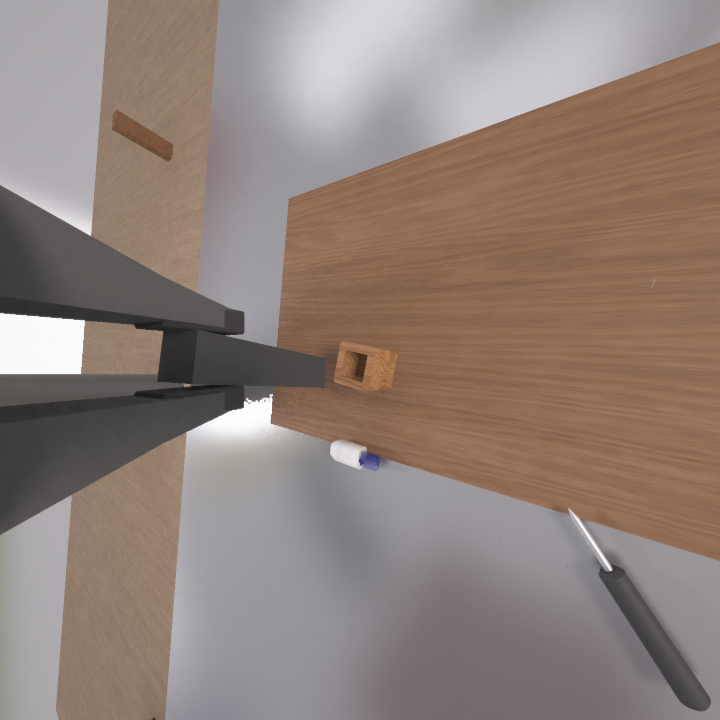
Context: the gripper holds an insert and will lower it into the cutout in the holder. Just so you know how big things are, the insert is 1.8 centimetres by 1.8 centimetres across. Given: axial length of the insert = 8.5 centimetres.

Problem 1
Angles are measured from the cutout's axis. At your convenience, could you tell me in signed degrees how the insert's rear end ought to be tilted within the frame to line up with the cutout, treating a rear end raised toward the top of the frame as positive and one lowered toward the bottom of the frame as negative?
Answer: -4°
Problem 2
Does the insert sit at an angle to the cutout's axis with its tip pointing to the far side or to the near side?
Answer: far side
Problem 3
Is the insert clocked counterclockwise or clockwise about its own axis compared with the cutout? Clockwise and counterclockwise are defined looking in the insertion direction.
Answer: counterclockwise
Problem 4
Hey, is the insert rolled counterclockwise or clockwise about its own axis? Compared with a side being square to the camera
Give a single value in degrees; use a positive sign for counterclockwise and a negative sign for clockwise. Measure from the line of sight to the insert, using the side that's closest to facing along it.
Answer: +4
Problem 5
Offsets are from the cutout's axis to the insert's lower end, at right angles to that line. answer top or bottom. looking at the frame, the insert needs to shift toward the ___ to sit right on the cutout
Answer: top
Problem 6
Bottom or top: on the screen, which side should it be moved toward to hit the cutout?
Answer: top
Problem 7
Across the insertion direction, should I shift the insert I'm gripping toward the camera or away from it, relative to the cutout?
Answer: I should shift it toward the camera.
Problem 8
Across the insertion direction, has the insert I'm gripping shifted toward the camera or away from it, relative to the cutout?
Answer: It has shifted away from the camera.
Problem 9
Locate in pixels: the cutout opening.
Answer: (353, 365)
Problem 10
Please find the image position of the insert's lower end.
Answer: (312, 372)
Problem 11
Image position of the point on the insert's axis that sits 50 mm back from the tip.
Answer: (253, 365)
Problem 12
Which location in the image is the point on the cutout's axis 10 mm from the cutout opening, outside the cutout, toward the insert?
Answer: (345, 365)
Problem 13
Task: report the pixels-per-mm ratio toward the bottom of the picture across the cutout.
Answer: 1.3
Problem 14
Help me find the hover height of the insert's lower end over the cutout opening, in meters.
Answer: 0.042 m
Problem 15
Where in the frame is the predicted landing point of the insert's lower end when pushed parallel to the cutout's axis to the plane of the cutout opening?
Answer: (351, 372)
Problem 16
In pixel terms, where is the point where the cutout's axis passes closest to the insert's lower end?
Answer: (315, 364)
